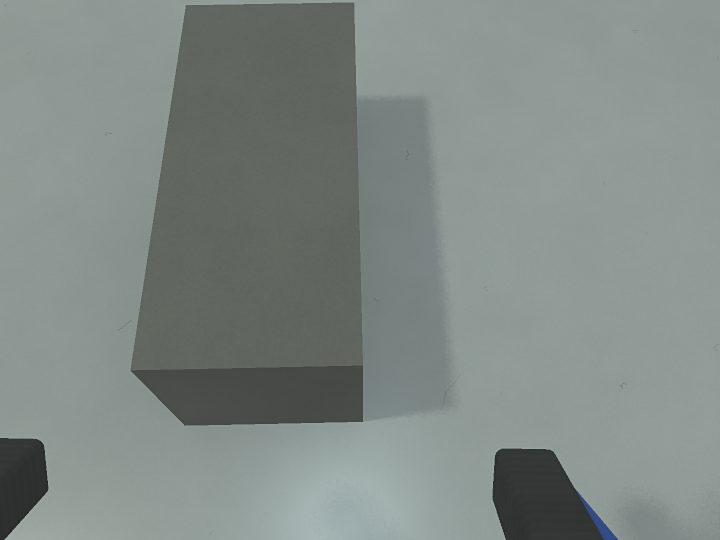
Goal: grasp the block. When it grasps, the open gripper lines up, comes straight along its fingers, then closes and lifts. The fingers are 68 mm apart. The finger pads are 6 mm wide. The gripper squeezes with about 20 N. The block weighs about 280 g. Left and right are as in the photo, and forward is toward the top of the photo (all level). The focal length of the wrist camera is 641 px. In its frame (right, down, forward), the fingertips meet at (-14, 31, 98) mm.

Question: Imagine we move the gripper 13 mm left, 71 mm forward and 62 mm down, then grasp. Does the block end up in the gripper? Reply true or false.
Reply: true
